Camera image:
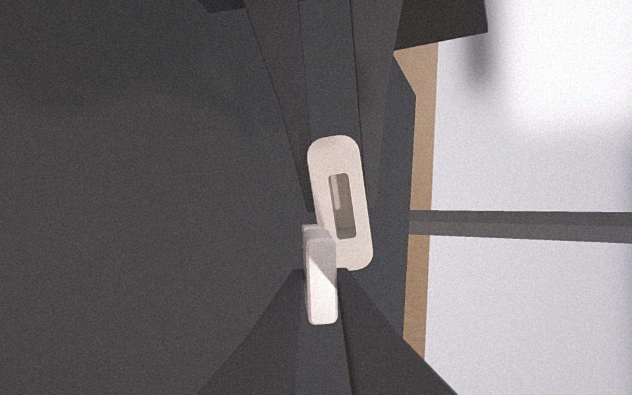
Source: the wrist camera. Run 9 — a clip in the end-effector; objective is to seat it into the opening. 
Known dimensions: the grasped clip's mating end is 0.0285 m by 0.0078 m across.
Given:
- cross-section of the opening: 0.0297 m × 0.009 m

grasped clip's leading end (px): [311, 251]
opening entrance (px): [342, 206]
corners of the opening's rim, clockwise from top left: [327, 175], [347, 172], [357, 237], [337, 240]
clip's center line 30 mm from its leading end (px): [319, 274]
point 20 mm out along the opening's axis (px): [341, 216]
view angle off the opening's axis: 10.7°
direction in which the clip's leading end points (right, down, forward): [-0.12, -0.15, 0.98]
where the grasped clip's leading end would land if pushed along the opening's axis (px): [311, 251]
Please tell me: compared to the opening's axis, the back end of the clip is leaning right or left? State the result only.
right
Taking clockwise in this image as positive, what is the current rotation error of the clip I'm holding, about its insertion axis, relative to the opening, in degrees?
+7.0°
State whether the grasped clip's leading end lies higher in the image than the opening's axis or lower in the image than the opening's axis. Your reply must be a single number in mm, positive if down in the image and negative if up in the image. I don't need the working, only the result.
21.0
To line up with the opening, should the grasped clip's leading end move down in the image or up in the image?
up
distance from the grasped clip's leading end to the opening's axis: 25.2 mm
